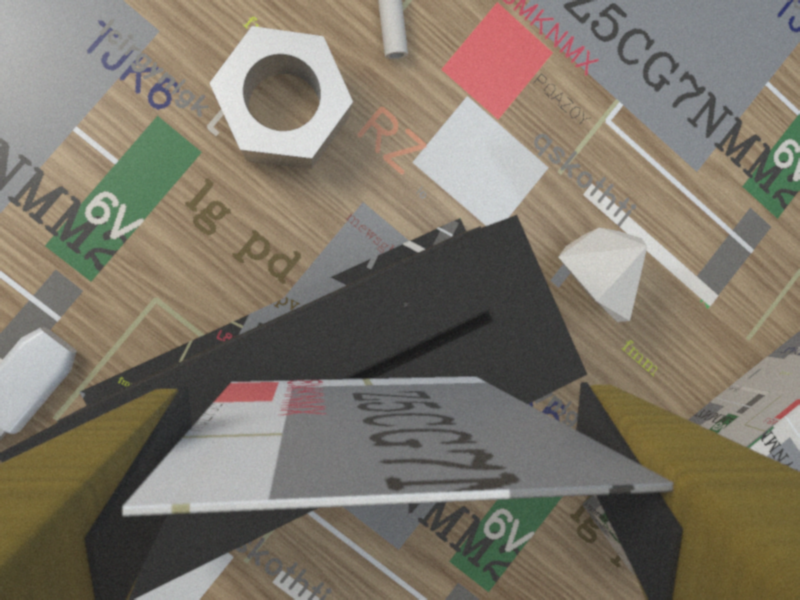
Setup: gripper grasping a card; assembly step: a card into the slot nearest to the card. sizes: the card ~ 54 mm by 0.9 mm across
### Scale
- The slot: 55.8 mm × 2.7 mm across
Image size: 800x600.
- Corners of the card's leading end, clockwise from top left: (238, 381), (469, 376), (469, 380), (238, 386)
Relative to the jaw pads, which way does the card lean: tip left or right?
Left
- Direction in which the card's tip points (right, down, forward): [-0.13, -0.02, 0.99]
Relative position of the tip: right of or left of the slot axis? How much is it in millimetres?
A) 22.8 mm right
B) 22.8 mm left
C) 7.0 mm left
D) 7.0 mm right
C
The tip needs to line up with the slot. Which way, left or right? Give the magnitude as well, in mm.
7.0 mm right
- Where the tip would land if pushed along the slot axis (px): (354, 377)
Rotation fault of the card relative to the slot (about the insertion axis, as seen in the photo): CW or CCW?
CW
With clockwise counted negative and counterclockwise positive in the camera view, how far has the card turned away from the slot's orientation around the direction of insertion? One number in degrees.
-24°
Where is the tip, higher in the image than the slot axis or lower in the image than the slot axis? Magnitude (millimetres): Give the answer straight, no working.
2.3 mm lower
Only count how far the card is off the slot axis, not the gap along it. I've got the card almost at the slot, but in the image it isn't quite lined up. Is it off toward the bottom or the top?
bottom
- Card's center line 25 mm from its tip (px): (365, 399)
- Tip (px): (356, 381)
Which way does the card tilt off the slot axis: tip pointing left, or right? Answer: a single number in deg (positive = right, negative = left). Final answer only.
0
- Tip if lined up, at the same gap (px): (388, 370)
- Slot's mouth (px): (385, 367)
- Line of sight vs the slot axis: 9 degrees
